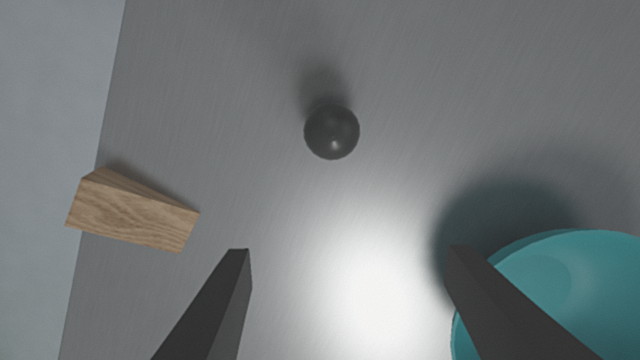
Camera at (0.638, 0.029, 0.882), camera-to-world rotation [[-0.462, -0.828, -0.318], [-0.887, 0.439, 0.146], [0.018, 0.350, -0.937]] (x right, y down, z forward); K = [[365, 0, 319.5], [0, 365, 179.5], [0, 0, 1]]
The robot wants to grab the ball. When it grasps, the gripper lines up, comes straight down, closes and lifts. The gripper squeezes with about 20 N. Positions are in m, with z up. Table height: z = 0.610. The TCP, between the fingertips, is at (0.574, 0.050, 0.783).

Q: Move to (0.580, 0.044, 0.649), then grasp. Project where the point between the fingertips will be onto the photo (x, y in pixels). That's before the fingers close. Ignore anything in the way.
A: (333, 139)

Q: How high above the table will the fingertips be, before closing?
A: 0.039 m

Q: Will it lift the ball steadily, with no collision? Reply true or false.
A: false

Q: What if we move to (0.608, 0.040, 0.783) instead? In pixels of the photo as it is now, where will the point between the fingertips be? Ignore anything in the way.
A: (327, 161)

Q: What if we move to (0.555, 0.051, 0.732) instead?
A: (354, 234)

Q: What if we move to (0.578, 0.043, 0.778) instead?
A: (360, 238)

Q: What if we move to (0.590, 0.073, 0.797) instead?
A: (253, 283)

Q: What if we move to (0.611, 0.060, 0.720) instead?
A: (278, 133)

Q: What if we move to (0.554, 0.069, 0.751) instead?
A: (321, 276)

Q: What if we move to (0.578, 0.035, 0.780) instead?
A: (385, 232)
